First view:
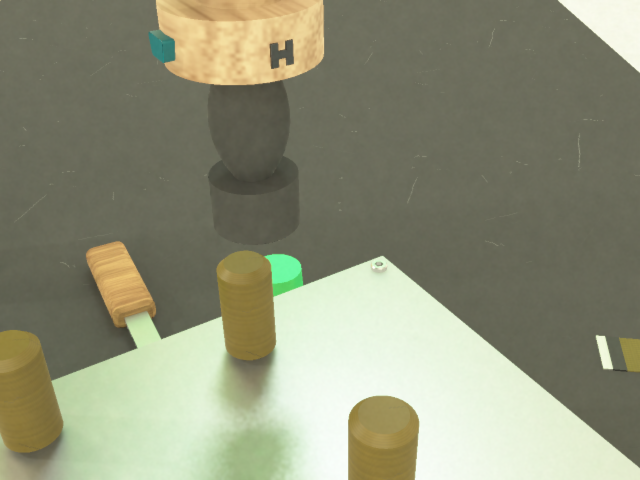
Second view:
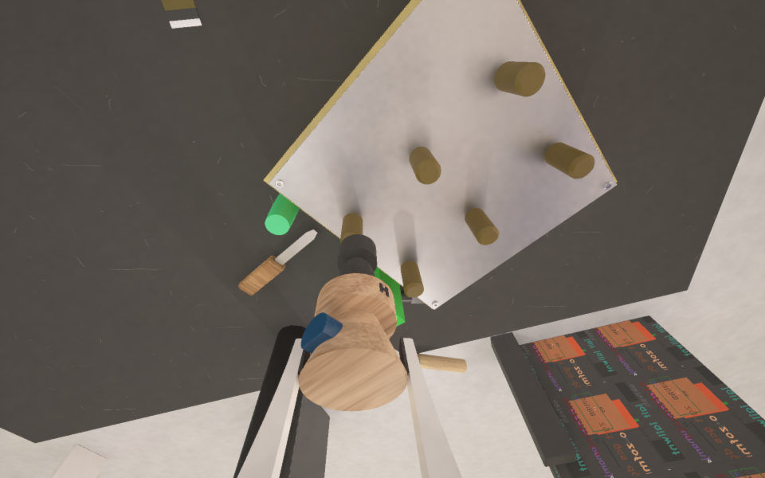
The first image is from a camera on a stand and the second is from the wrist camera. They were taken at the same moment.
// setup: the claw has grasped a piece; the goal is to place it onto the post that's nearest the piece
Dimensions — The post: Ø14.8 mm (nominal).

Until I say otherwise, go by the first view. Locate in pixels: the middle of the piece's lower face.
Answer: (257, 221)

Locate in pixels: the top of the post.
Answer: (243, 261)

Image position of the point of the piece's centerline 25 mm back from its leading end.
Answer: (250, 129)

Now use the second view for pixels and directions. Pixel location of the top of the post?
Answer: (351, 243)

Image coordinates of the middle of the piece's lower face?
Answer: (357, 249)

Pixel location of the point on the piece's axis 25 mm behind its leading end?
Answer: (356, 277)

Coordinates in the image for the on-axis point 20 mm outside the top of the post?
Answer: (350, 262)

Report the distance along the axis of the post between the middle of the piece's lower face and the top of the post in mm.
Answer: 16 mm

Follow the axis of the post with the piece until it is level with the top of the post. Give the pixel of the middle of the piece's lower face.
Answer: (358, 234)

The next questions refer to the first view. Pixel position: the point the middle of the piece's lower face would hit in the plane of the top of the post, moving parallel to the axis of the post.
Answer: (261, 274)

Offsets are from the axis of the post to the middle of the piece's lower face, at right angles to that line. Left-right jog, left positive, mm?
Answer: 4 mm

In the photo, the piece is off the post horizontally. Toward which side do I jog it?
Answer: The left side

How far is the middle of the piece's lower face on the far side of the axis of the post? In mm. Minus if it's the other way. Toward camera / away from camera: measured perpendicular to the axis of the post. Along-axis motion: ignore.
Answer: -6

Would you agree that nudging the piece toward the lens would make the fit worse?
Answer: Yes

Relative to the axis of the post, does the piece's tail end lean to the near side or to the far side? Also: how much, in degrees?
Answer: 0°
